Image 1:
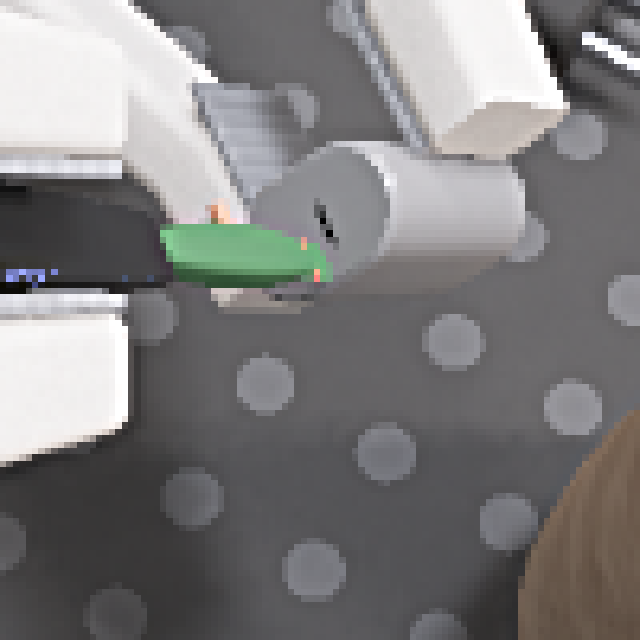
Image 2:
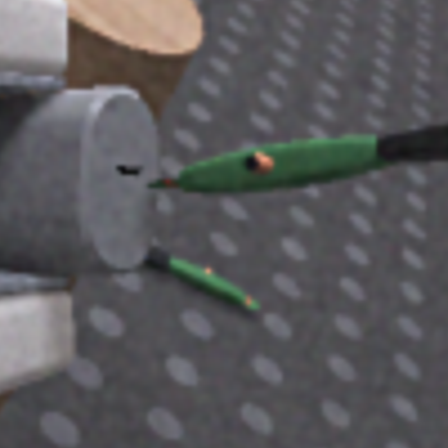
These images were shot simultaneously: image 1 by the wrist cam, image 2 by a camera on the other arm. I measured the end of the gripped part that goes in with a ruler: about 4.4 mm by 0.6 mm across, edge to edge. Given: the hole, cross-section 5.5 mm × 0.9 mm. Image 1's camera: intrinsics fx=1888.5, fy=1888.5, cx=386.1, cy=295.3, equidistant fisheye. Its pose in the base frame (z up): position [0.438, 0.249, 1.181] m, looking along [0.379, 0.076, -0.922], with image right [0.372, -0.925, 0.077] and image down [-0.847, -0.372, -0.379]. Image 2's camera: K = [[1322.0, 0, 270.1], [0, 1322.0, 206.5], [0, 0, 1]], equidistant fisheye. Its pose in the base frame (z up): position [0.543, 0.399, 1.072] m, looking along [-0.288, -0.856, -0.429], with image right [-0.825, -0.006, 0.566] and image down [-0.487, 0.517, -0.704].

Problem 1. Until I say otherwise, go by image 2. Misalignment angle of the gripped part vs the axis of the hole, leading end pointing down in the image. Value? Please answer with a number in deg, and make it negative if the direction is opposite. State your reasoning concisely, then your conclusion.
Leading end at (151, 187)
30 mm back along its center line: (388, 151)
If it were straight, that would be at (390, 184)
The difference has a component of 32.5 px up in the image
At about 9.88 px/mm, that's 32.5 / 9.88 = 3.3 mm
Its back end leans asin(3.3 / 30) = 6° that way, so its leading end points down in the image
Final answer: 6

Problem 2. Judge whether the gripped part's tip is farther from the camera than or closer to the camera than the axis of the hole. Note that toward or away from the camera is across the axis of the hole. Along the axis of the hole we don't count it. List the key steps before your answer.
Image 2: leading end at (151, 187), hole at (129, 171)
Image 1: leading end at (326, 262), hole at (325, 224)
Let g be the gap along the axis, d the offset away from image 2's camera, and s the offset downward in image 2
s ≈ 1.8 mm
In image 2 it looks 2.5 mm out along the axis: 0.79 g + 0.61 d = 2.5
In image 1 it looks -0.1 mm out along the axis: 0.59 g - 0.43 d + 0.69 s = -0.1
Solving: g = 0.4 mm, d = 3.6 mm
Final answer: farther
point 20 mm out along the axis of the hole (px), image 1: (202, 224)
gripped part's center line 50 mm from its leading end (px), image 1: (16, 240)
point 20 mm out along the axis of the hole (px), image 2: (283, 167)
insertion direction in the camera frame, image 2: [-0.85, 0.00, 0.52]
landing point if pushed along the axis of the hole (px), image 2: (149, 187)
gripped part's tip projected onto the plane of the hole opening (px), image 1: (328, 262)
